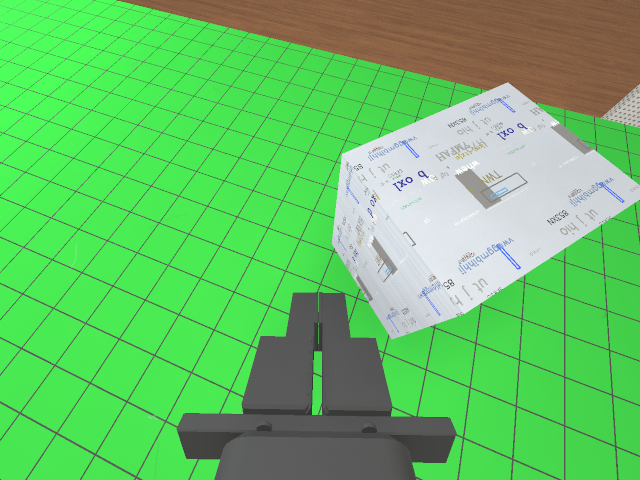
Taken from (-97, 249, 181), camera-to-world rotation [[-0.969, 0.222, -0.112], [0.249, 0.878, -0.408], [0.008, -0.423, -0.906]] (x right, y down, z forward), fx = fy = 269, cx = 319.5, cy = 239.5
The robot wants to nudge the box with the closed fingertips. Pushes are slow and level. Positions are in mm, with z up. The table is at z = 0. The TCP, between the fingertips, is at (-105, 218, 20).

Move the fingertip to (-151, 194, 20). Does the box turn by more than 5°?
Yes.

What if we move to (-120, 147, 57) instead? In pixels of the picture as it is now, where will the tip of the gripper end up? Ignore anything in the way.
(313, 167)
